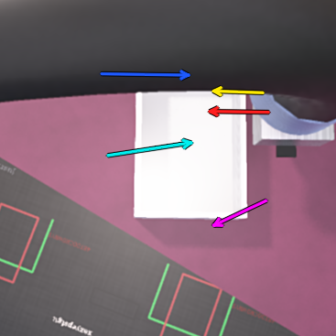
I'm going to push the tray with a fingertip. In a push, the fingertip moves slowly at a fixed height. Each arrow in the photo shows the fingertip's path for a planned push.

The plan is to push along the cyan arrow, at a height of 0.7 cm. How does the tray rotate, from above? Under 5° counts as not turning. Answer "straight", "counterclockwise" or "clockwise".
straight
